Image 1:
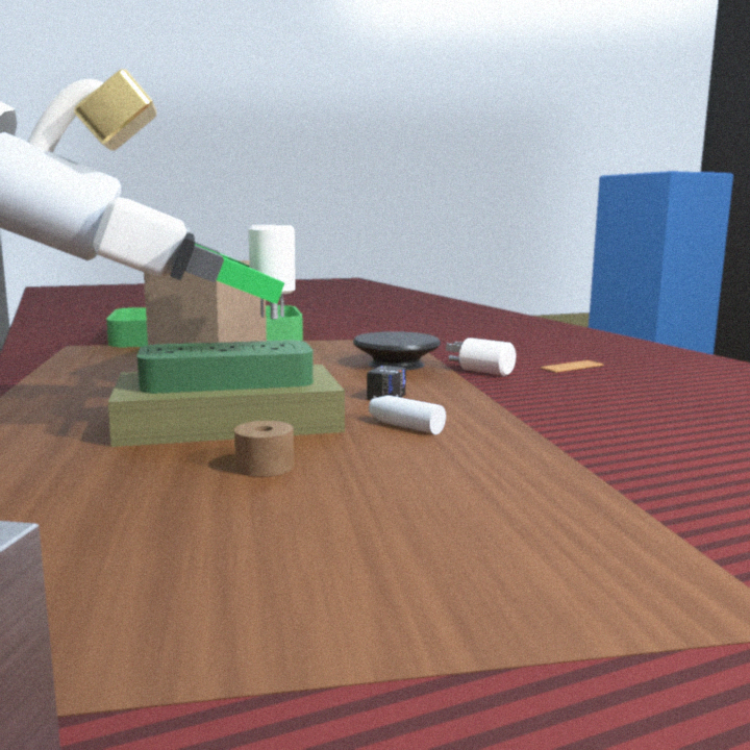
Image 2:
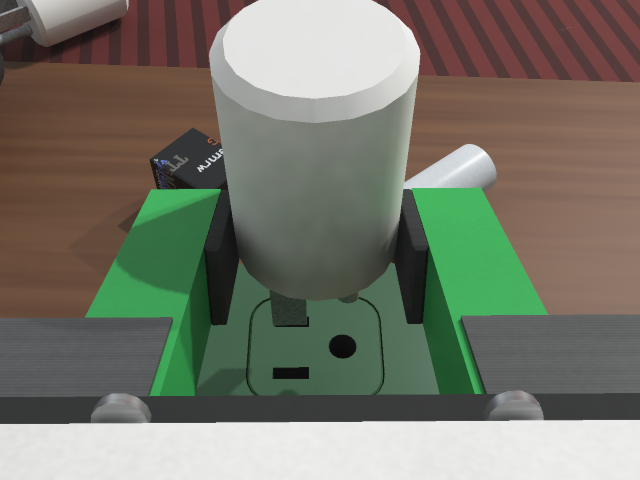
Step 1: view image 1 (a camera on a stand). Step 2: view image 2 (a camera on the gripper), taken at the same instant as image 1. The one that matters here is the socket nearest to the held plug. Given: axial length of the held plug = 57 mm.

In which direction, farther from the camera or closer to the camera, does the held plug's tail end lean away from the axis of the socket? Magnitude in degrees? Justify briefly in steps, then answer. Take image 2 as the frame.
If it were straight, the held plug would be seen about 35° from end-on
It's seen about 35° from end-on
Its tail end leans 35 - 35 = 0°
Answer: 0°
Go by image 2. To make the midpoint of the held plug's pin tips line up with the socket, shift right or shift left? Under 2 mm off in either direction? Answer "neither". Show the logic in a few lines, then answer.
Leading end at (317, 294), socket at (315, 346)
Gap along the axis ≈ 19.1 mm
Pushed straight in, it lands at (317, 346)
Its miss has a component of 2.2 px right
Scale that way ≈ 4.66 px/mm
Offset = 2.2 / 4.66 = 0.5 mm
Answer: neither
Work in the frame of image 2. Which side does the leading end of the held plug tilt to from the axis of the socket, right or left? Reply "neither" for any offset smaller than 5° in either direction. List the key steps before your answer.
Leading end at (317, 294)
50 mm back along its center line: (315, 85)
If it were straight, that would be at (316, 85)
The difference has a component of 1.1 px left
At about 7.26 px/mm, that's 1.1 / 7.26 = 0.2 mm
Its tail end leans asin(0.2 / 50) = 0° that way
Answer: neither
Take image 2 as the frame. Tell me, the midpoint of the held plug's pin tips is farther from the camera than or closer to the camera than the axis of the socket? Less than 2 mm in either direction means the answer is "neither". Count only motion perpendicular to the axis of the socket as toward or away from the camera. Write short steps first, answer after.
Image 2: leading end at (317, 294), socket at (315, 346)
Image 1: leading end at (273, 317), socket at (273, 347)
Let g be the gap along the axis, d the offset away from image 2's camera, and s the offset to the right in image 2
s ≈ 0.5 mm
In image 2 it looks 9.9 mm out along the axis: 0.51 g + 0.86 d = 9.9
In image 1 it looks 18.7 mm out along the axis: 0.98 g + 0.02 d - 0.18 s = 18.7
Solving: g = 19.2 mm, d = 0.1 mm
Answer: neither
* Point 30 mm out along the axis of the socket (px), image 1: (272, 300)
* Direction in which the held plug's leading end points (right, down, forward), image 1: [-0.01, 0.98, 0.21]
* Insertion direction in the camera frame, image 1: [-0.01, 0.98, 0.22]
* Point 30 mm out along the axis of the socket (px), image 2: (314, 260)
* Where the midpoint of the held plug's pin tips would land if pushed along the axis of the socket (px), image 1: (273, 347)
